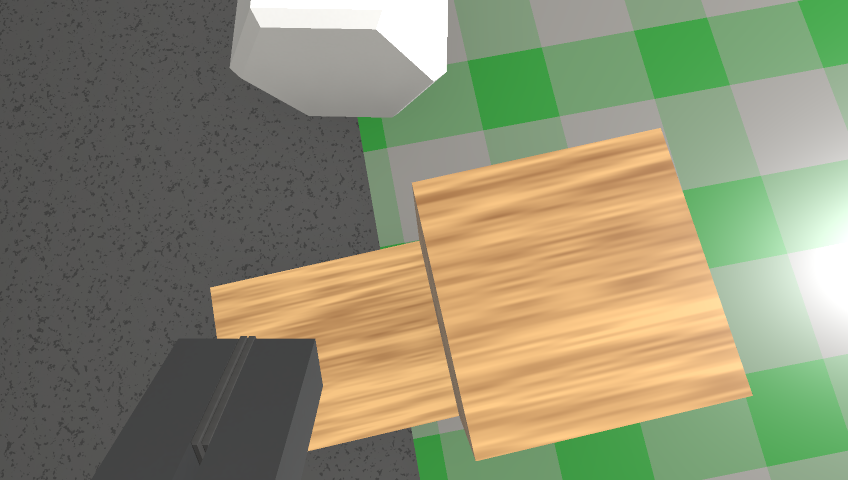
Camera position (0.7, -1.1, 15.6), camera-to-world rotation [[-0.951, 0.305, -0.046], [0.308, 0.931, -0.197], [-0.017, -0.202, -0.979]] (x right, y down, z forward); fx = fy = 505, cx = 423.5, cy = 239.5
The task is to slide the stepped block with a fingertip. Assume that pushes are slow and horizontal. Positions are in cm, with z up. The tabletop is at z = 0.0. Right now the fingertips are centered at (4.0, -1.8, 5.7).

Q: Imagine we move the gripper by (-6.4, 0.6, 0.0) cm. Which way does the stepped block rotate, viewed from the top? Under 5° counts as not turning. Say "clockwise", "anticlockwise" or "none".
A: none

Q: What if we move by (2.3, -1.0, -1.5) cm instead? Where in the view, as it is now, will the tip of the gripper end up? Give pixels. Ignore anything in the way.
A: (164, 348)

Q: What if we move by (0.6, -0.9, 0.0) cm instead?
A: (212, 326)

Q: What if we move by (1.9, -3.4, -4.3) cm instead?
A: (213, 259)
